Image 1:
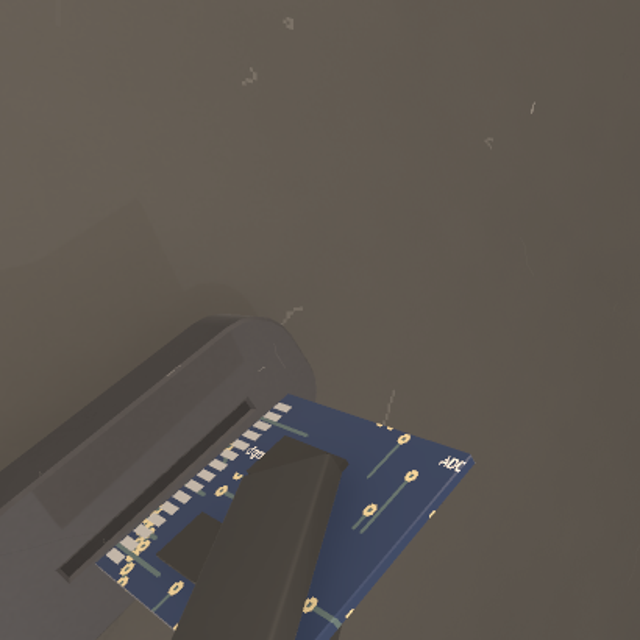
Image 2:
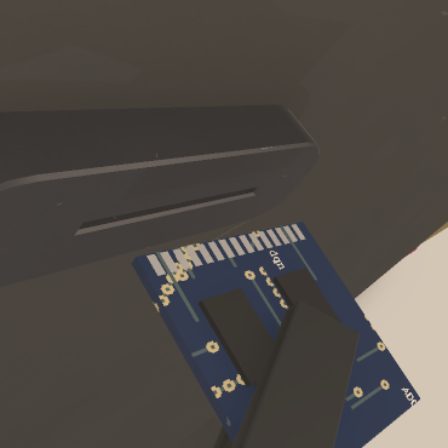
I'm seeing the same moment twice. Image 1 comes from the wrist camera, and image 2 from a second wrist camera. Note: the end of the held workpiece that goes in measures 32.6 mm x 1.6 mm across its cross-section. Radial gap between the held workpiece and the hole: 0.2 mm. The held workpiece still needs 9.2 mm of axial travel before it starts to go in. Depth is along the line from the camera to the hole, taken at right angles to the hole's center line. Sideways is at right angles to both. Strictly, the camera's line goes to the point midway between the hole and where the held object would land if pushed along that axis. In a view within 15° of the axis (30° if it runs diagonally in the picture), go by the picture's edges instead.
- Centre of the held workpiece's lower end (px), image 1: x=203, y=473
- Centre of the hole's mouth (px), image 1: x=167, y=481
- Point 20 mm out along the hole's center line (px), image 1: x=242, y=507
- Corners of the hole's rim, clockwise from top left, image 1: x=61, y=569, x=246, y=400, x=252, y=409, x=70, y=578
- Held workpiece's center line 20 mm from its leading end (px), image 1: x=280, y=513
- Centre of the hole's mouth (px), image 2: x=183, y=206
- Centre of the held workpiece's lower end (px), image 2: x=229, y=238
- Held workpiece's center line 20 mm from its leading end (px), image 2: x=290, y=336
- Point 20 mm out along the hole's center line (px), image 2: x=252, y=297
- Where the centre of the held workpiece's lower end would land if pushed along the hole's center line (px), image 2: x=198, y=197
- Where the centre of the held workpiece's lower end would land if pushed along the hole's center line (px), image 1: x=170, y=463
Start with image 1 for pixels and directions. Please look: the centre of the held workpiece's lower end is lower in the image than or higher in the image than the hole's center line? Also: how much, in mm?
Higher, 2.5 mm
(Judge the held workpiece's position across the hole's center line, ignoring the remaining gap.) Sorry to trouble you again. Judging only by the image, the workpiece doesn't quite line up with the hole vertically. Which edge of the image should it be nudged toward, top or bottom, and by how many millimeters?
Bottom, 2.5 mm
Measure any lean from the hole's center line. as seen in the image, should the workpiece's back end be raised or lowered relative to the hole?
it should be raised.
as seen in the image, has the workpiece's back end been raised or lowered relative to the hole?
it's been lowered.
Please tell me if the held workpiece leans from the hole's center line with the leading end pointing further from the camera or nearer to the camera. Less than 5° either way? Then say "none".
none
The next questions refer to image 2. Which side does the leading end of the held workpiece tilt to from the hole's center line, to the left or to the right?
Right
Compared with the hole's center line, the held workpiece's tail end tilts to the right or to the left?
Left
